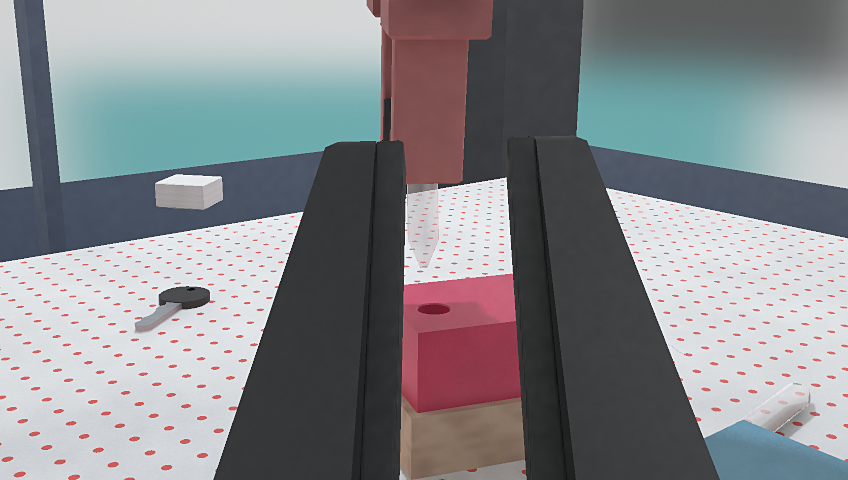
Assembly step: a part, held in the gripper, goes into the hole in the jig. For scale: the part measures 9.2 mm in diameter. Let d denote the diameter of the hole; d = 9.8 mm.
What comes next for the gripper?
Swing the part's back end 9° toward the camera, pivoting on its tip. Move the part 3.1 mm right and 0.8 mm away from the camera. Then guide it straight in.
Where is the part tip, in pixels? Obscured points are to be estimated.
(423,267)
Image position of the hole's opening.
(433,308)
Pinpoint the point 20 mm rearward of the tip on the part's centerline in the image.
(422,200)
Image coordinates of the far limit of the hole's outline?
(433,303)
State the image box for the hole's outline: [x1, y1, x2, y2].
[417, 303, 449, 314]
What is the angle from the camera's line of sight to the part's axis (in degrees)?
82°
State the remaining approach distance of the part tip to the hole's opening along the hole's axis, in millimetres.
13.4 mm
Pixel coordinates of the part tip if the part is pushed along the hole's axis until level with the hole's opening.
(423,309)
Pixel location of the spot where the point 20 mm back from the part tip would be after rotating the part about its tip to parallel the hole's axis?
(424,201)
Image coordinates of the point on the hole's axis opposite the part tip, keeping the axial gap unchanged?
(434,266)
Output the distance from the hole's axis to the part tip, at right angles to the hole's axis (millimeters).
3.2 mm
